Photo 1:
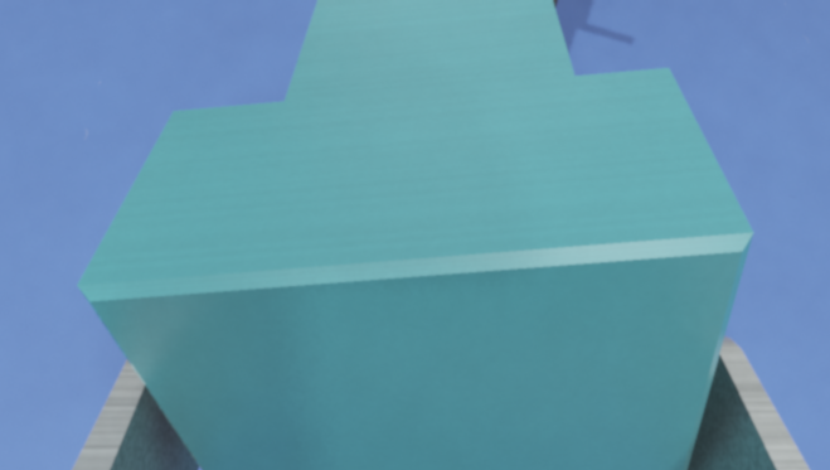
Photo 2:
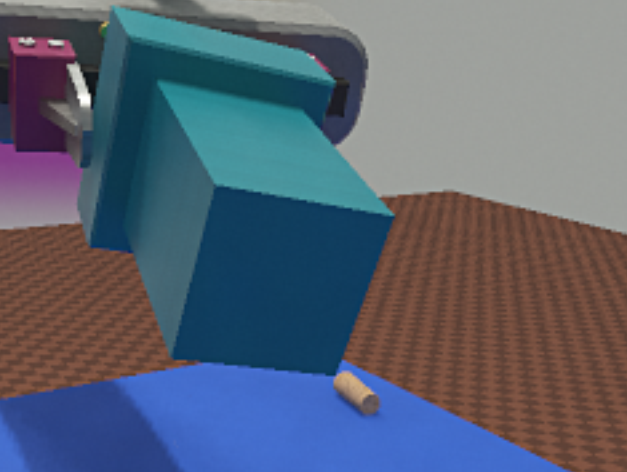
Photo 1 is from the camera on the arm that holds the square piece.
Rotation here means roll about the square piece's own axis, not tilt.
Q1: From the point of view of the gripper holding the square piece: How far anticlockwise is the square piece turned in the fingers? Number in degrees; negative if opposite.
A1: 8
